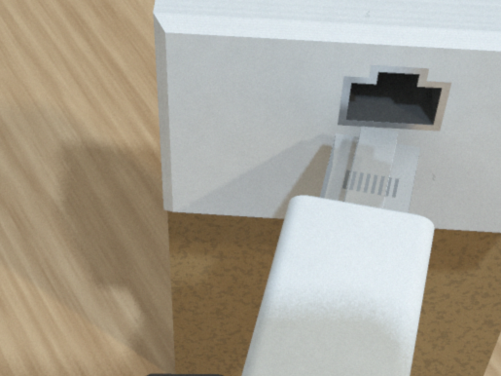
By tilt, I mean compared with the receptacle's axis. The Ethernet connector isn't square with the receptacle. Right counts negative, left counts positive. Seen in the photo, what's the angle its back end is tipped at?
9°
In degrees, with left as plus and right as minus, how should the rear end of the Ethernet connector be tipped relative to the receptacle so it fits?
-9°
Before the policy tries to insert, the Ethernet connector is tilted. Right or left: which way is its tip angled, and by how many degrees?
Right, 9 degrees
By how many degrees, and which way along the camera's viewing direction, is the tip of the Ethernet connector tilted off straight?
2° away from the camera
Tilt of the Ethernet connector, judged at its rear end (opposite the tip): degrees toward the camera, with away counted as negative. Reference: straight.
2°
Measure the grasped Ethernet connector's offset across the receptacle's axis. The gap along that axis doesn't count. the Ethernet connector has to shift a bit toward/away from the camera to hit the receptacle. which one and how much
toward, 6 mm
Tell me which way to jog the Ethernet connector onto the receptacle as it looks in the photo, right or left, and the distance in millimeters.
Right, 2 millimeters
